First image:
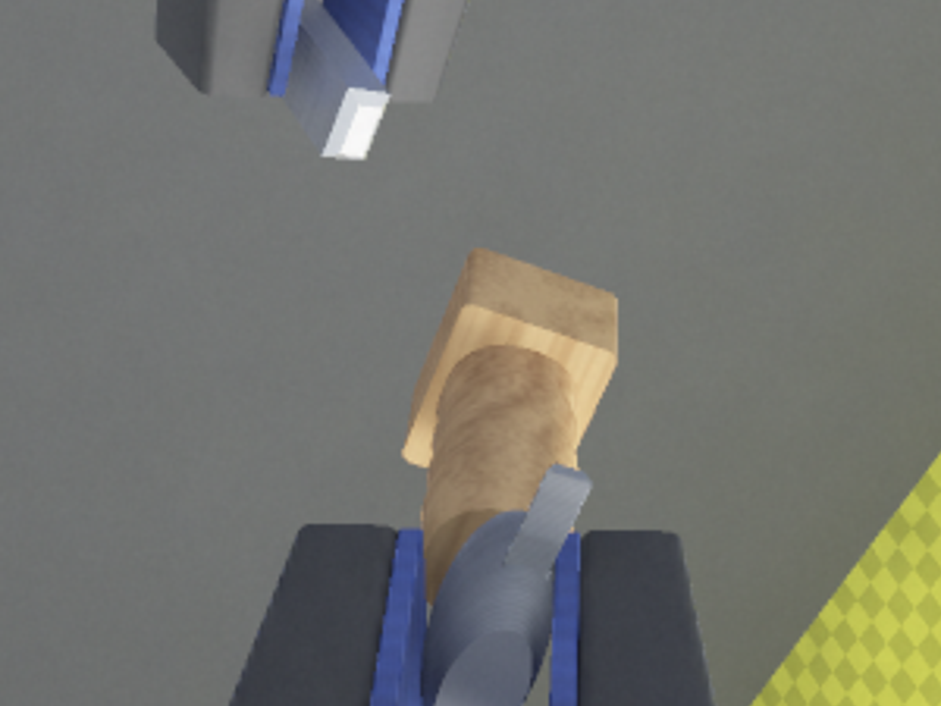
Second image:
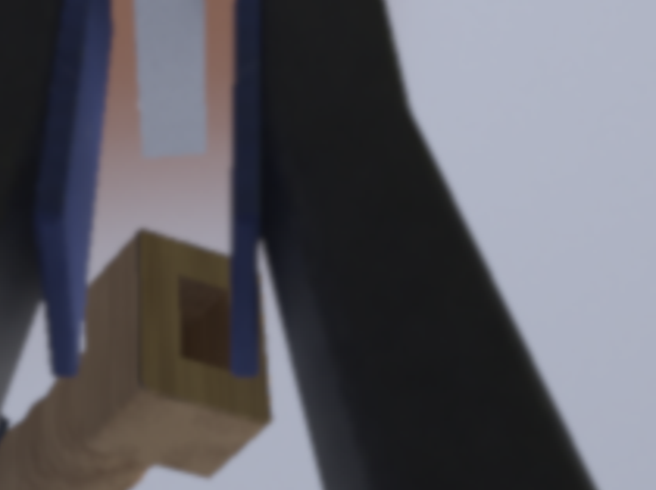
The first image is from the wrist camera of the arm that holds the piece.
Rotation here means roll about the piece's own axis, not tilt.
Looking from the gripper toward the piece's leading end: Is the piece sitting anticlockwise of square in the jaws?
No
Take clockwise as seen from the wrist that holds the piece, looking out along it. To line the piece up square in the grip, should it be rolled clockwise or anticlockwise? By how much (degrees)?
Anticlockwise, 20 deg
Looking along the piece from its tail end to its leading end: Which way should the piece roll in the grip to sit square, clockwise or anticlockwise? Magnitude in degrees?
Anticlockwise, 20 deg
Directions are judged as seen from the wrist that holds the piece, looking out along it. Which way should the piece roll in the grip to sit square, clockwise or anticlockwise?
Anticlockwise
